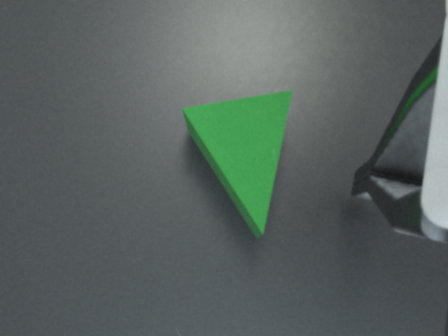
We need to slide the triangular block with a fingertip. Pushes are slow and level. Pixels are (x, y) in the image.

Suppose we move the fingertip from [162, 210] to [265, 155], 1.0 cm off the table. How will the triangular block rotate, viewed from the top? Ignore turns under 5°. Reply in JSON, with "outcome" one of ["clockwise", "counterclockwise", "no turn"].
{"outcome": "counterclockwise"}
